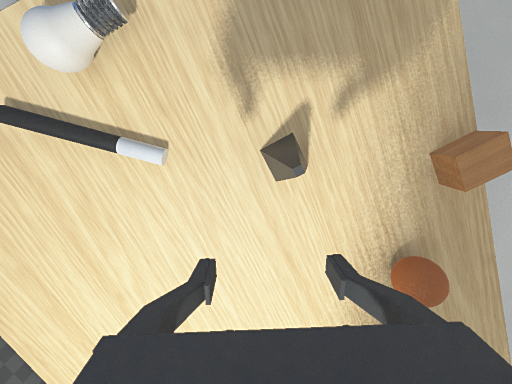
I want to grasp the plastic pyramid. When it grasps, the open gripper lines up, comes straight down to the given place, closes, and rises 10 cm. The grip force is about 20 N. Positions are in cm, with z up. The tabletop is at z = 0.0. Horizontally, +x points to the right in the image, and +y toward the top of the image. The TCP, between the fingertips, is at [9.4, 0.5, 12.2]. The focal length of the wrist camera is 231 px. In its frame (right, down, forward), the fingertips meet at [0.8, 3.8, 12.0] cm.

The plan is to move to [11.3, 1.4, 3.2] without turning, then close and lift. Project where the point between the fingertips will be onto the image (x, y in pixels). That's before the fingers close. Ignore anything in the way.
[283, 197]

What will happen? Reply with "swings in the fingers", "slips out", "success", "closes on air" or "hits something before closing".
closes on air
